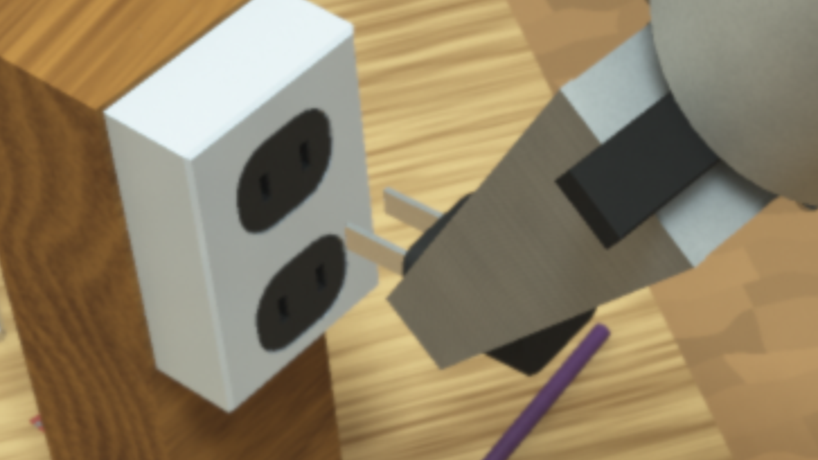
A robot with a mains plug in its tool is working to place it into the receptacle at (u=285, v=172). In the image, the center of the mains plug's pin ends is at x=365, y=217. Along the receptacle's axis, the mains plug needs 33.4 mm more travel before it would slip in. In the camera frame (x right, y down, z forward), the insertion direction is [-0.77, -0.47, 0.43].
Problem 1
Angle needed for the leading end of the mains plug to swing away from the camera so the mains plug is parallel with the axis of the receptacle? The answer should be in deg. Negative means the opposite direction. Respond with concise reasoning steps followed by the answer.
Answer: Leading end at x=365, y=217
10 mm back along its center line: x=404, y=236
If it were straight, that would be at x=402, y=237
The difference has a component of 0.9 px farther from the camera
At about 2.53 px/mm, that's 0.9 / 2.53 = 0.4 mm
Its back end leans asin(0.4 / 10) = 2° that way, so its leading end points closer to the camera
=> 2
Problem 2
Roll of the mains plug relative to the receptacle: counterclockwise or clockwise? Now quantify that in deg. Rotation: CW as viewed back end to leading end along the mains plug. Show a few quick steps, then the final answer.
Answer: Across its leading end, its midline runs from x=344, y=236 to x=387, y=197
Matched to the receptacle, that would run from x=344, y=237 to x=387, y=197
So it's rolled about 1° clockwise
=> 1 degree clockwise
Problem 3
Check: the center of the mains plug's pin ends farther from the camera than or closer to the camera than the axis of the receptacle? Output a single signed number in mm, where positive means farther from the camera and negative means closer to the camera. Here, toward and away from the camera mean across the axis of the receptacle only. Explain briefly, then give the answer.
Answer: Leading end at x=365, y=217, receptacle at x=285, y=172
Gap along the axis ≈ 33.4 mm
Pushed straight in, it lands at x=246, y=151
Its miss has a component of 44.3 px closer to the camera
Scale that way ≈ 2.67 px/mm
Offset = 44.3 / 2.67 = 16.6 mm
=> -16.6
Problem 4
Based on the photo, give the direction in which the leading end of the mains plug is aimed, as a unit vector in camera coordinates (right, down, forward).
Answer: [-0.80, -0.44, 0.40]
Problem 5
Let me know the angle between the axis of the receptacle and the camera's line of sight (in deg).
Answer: 56
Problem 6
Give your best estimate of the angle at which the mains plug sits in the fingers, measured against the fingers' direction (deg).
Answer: 53
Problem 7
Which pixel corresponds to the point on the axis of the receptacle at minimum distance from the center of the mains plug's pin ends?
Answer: x=402, y=236
